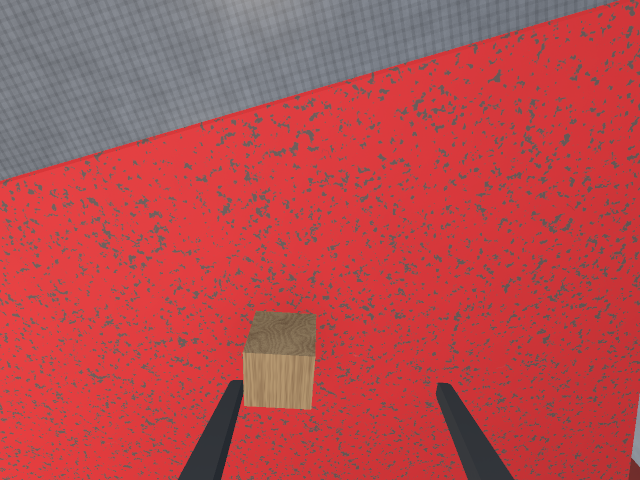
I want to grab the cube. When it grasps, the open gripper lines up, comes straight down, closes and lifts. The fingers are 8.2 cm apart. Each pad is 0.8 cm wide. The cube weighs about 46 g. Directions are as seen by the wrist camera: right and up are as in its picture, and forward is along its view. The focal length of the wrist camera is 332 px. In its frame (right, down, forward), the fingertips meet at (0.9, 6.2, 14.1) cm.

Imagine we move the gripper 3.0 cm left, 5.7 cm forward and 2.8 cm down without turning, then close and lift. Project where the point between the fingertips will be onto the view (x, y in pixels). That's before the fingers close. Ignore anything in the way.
(283, 390)

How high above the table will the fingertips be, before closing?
4.8 cm

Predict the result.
The fingers miss it, and close on air.
